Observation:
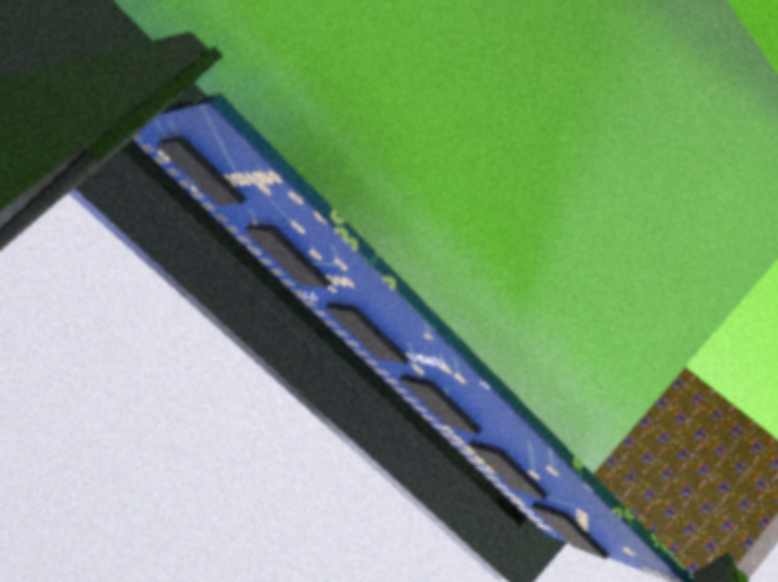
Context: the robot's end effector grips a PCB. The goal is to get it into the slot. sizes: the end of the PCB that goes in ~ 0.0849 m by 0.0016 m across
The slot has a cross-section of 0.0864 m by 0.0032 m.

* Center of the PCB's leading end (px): [360, 348]
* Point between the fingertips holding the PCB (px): [457, 357]
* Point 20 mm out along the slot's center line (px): [391, 384]
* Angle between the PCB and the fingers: 45 degrees
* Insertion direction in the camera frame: [-0.52, -0.12, 0.85]
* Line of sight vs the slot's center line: 22 degrees
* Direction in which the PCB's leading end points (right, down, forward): [-0.63, 0.03, 0.78]
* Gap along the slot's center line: 11.9 mm
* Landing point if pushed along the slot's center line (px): [336, 328]
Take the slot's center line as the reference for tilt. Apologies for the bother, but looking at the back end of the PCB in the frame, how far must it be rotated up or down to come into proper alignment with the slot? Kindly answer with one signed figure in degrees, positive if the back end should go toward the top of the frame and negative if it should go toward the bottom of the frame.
-8°
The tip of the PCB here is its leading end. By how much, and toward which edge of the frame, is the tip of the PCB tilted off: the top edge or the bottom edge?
8° toward the bottom edge
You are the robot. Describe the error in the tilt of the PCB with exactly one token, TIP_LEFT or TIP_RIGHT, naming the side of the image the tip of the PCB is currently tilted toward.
TIP_LEFT
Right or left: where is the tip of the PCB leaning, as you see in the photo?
left
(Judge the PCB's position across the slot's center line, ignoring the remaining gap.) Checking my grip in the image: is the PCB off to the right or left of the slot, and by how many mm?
Left, 1.5 mm
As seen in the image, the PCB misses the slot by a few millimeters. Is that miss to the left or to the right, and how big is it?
To the left, 1.5 mm
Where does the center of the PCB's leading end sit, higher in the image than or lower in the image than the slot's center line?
Higher
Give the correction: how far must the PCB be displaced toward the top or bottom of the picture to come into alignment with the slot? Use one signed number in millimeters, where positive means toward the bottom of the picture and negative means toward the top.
+3.0 mm
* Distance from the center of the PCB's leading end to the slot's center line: 3.4 mm
